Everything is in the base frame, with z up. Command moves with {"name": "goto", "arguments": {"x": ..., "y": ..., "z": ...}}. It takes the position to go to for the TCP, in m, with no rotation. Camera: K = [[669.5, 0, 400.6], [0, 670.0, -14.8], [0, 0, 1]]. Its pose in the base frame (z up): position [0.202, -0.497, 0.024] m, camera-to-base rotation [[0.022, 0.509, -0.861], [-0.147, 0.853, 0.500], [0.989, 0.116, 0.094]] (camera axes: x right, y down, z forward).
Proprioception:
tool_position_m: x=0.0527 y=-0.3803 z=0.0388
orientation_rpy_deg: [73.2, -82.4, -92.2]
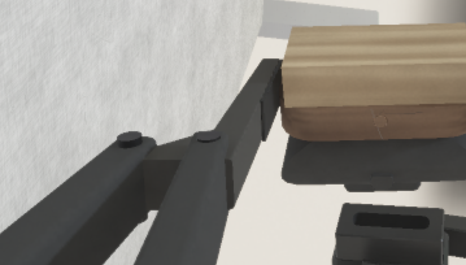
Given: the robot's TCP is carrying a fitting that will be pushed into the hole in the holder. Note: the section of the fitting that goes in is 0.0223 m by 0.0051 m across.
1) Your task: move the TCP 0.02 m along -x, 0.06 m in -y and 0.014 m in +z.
{"name": "goto", "arguments": {"x": 0.0327, "y": -0.4403, "z": 0.0528}}
